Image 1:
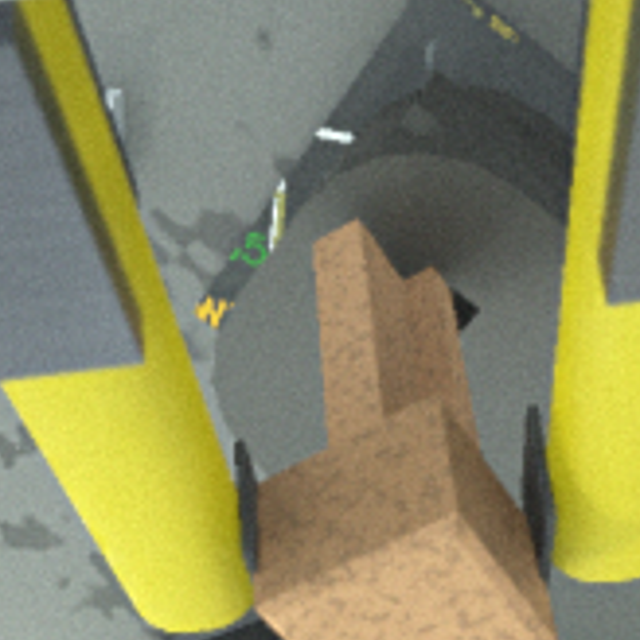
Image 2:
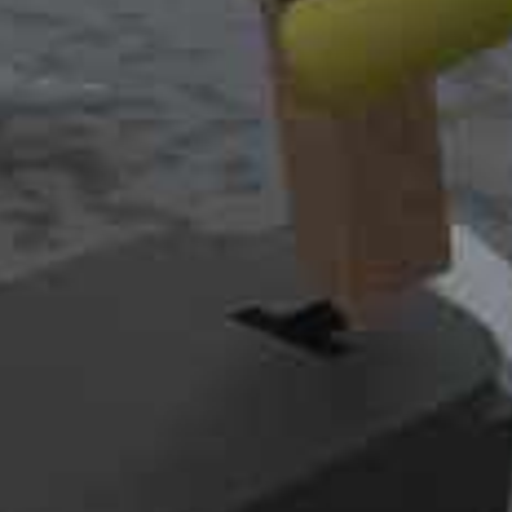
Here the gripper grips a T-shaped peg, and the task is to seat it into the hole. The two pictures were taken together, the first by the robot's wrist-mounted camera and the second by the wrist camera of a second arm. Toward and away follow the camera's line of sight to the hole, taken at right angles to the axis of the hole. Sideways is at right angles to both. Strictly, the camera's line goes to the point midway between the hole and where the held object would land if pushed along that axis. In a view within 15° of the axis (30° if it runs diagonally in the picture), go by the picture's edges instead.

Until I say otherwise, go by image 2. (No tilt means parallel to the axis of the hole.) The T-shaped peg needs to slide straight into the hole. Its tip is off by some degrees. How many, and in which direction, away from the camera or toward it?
16 degrees, away from the camera.
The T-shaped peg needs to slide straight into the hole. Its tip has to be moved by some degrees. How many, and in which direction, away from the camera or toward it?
16 degrees, toward the camera.
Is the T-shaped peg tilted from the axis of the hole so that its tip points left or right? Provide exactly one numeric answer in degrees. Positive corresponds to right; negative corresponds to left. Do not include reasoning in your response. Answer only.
+11
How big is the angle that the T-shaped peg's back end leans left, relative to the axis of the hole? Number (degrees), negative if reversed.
+11
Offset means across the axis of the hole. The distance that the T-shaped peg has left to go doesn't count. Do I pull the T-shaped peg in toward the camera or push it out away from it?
Pull it in toward the camera, 3 mm.
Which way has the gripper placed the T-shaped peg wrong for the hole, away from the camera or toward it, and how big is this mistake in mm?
Away from the camera, 3 mm.
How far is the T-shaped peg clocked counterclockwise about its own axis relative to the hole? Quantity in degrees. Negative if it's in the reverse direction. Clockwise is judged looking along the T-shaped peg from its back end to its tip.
-25
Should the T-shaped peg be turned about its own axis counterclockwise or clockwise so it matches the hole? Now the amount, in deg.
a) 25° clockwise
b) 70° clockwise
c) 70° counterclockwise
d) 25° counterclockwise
d
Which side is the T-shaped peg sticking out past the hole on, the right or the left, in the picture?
right
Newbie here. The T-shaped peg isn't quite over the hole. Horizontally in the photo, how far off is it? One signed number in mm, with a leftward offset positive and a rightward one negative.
-7 mm
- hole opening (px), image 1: (396, 316)
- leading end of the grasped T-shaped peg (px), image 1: (367, 275)
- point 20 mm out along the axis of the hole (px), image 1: (362, 389)
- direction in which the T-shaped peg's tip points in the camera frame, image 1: [-0.07, -0.71, 0.70]
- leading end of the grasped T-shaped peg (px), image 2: (385, 278)
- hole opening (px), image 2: (319, 320)
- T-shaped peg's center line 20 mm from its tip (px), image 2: (366, 129)
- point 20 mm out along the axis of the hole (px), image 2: (337, 149)
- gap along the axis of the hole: 5 mm
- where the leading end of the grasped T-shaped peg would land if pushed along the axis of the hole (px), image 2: (380, 317)
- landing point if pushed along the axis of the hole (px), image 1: (375, 261)
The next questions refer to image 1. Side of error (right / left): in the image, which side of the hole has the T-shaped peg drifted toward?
Left
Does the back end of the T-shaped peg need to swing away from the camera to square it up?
No
